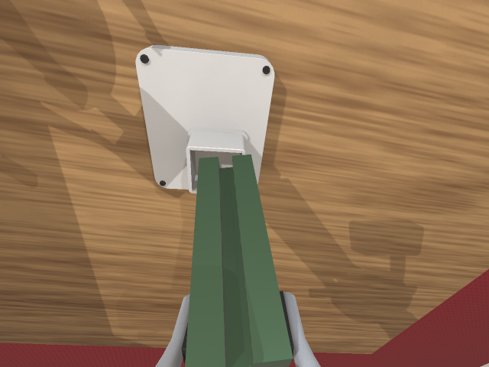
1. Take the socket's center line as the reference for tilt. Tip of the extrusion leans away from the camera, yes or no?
No
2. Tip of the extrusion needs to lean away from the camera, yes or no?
Yes
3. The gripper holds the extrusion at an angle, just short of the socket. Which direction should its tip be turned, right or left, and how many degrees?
Right, 4.3 degrees
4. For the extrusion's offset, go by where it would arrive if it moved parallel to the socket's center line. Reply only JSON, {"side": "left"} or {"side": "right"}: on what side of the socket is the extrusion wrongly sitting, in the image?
{"side": "right"}
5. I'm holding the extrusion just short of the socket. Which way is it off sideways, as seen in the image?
Right.
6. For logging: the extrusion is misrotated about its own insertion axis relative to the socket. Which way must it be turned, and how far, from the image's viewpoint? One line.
clockwise 6.5 degrees
